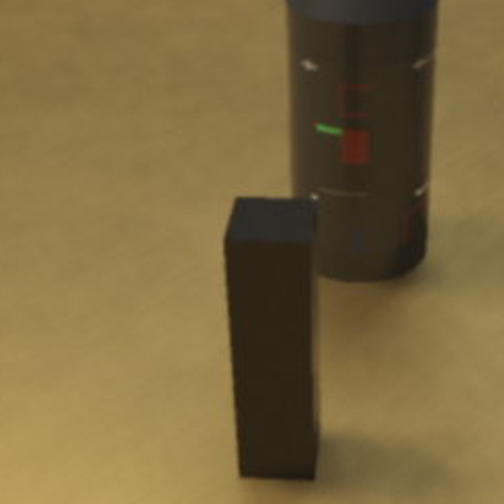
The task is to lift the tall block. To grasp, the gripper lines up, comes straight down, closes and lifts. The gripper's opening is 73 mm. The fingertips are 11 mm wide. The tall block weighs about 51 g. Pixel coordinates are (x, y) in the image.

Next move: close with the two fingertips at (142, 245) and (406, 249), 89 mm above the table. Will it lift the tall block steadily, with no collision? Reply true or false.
false
